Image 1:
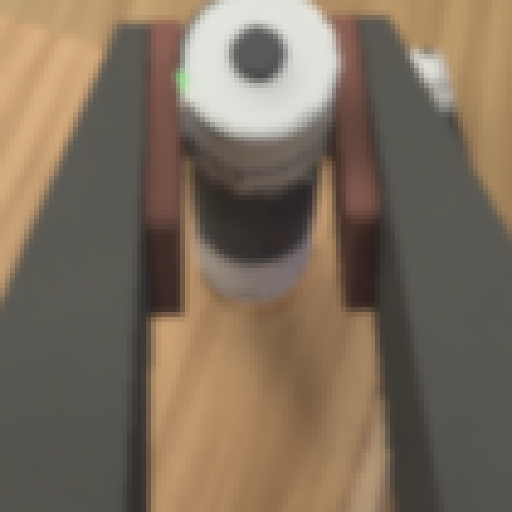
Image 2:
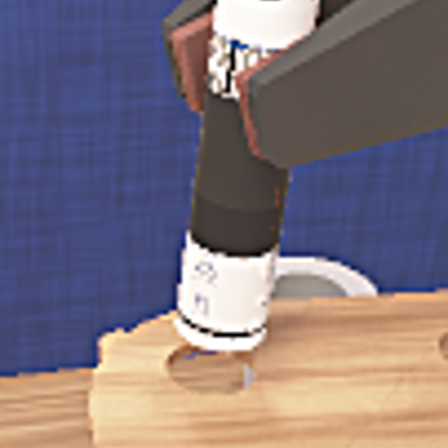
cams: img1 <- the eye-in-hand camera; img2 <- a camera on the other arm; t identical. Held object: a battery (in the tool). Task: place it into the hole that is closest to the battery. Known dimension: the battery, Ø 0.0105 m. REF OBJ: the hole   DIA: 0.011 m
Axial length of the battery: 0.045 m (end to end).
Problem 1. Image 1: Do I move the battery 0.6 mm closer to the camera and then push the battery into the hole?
No. That move goes the wrong way. Swing the battery's rear end 5° farther from the camera, pivoting on its tip. Shift the battery 0.6 mm farther from the camera. Then push it straight in.
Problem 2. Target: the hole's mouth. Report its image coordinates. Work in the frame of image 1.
(257, 257)
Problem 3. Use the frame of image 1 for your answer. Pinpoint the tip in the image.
(253, 242)
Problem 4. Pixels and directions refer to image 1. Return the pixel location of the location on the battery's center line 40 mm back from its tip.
(257, 80)
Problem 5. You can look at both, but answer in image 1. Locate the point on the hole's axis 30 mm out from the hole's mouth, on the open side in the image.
(252, 118)
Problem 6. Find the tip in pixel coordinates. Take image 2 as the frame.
(219, 330)
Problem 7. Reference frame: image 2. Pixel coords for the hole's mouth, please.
(211, 367)
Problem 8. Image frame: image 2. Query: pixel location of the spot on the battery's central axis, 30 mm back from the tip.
(254, 93)
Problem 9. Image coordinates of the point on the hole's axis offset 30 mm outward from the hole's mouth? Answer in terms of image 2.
(225, 144)
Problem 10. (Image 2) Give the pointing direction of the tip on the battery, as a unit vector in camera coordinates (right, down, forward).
[-0.09, 0.90, 0.43]
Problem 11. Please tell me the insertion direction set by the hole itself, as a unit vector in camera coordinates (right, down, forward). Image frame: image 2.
[-0.02, 0.87, 0.49]
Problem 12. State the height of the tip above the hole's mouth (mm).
5.4 mm
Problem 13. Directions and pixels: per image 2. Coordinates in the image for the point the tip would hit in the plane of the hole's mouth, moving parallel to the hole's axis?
(217, 367)
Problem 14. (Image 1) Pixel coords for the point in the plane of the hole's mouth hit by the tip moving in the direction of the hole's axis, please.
(254, 264)
